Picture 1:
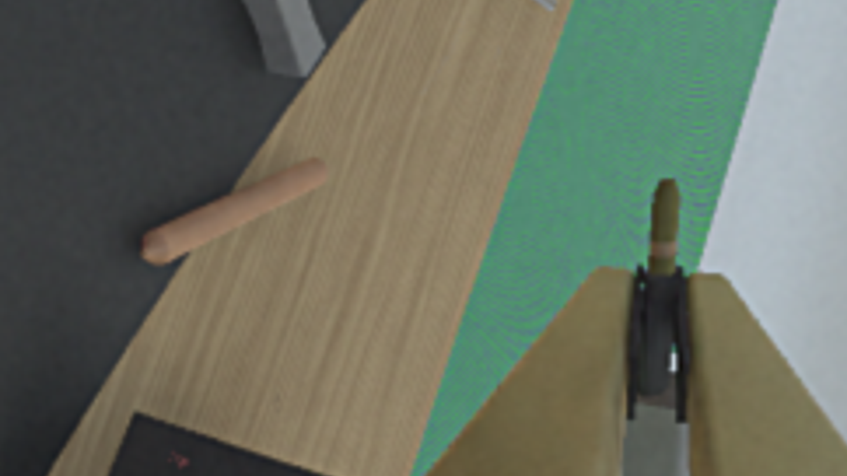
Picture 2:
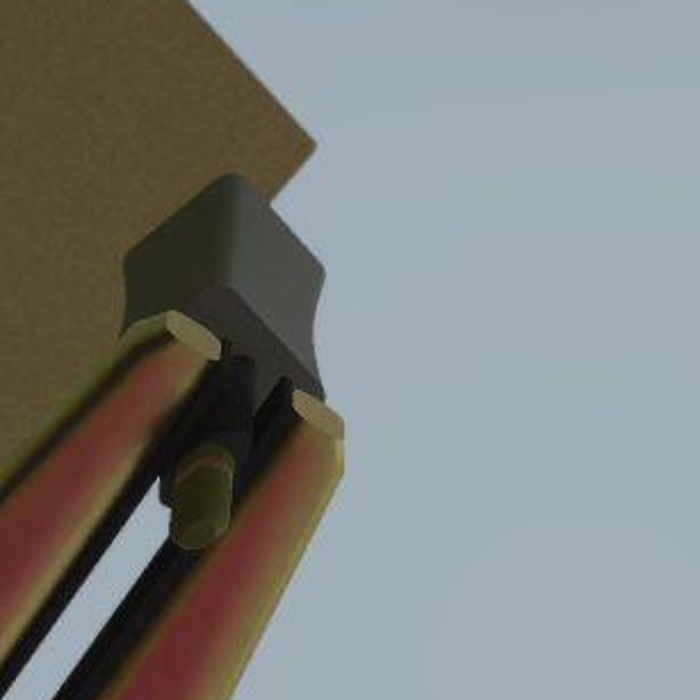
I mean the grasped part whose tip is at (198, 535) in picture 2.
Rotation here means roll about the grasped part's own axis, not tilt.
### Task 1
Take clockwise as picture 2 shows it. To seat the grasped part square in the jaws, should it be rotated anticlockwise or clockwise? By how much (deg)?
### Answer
Anticlockwise, 16 degrees
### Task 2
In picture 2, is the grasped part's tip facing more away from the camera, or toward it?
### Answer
Toward
